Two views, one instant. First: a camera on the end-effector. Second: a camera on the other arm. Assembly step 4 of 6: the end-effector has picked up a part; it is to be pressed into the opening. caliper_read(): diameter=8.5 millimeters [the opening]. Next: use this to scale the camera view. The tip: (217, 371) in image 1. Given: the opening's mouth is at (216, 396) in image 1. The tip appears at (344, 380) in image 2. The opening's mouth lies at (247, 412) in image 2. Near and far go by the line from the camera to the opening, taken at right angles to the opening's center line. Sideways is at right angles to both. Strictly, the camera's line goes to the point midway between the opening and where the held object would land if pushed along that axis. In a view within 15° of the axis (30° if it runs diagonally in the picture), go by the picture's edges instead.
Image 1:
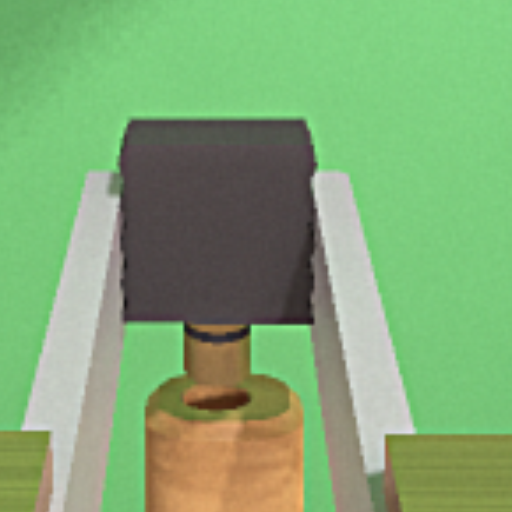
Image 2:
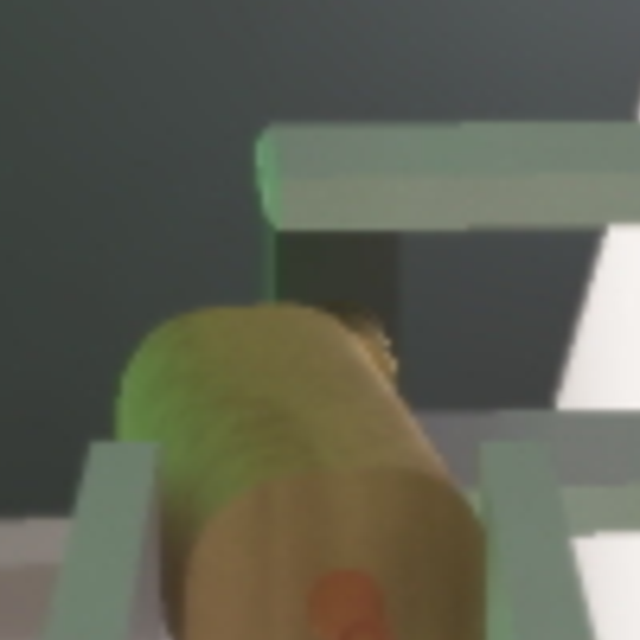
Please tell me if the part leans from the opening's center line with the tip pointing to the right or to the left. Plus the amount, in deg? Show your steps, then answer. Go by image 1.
Tip at (217, 371)
30 mm back along its center line: (217, 131)
If it were straight, that would be at (215, 122)
The difference has a component of 1.5 px to the right
At about 8.64 px/mm, that's 1.5 / 8.64 = 0.2 mm
Its back end leans asin(0.2 / 30) = 0° that way
So: 0°
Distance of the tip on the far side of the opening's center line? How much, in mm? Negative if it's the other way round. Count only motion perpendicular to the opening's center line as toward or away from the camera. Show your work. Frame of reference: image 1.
Image 1: tip at (217, 371), opening at (216, 396)
Image 2: tip at (344, 380), opening at (247, 412)
Let g be the gap along the axis, d the offset away from image 1's camera, and s the offset to the right in image 1
s ≈ 0.2 mm
In image 1 it looks 2.9 mm out along the axis: 0.93 g + 0.36 d = 2.9
In image 2 it looks 8.0 mm across the axis (right is positive): -0.91 d - 0.42 s = 8.0
Solving: g = 6.6 mm, d = -8.9 mm
So: -8.9
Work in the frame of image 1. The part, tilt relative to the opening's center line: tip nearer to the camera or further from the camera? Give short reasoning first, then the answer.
If it were straight, the part would be seen about 70° from end-on
It's seen about 62° from end-on
Its back end leans 70 - 62 = 8° nearer to the camera, so its tip points further from the camera
So: Further
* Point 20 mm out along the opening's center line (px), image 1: (215, 240)
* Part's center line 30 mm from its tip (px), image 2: (321, 274)
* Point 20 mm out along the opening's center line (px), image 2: (207, 333)
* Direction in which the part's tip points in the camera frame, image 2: [0.06, 0.20, -0.98]
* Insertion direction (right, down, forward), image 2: [0.19, 0.20, -0.96]
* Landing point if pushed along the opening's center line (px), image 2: (362, 407)
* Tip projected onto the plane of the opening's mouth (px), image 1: (217, 424)
